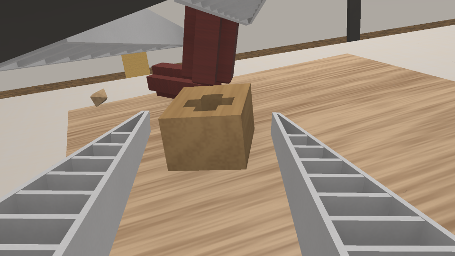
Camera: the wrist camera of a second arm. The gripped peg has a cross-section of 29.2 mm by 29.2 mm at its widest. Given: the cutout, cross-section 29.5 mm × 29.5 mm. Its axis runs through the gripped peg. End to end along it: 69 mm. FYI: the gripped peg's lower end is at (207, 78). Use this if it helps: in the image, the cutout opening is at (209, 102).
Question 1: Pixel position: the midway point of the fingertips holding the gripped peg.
(214, 27)
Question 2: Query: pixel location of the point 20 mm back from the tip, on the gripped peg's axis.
(210, 45)
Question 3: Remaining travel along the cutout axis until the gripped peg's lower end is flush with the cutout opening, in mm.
13 mm
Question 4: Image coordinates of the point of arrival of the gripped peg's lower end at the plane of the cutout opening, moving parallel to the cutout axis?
(210, 98)
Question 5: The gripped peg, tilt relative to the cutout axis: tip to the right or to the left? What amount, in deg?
12° left
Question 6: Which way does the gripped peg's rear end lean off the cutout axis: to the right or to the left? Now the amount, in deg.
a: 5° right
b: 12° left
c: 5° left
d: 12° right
d
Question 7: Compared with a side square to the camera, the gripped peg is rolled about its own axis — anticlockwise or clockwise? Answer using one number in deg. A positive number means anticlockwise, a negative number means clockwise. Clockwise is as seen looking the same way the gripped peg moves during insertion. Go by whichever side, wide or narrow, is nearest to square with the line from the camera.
-10
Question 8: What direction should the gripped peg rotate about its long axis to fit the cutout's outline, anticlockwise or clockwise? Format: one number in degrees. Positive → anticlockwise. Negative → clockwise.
0
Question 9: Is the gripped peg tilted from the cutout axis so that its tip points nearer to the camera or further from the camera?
further
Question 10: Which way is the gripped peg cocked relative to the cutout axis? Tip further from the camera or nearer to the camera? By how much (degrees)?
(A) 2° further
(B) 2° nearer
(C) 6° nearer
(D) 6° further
A
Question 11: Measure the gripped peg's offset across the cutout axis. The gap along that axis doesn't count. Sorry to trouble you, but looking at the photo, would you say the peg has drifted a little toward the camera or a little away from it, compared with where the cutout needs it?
away
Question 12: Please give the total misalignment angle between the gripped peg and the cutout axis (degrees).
12
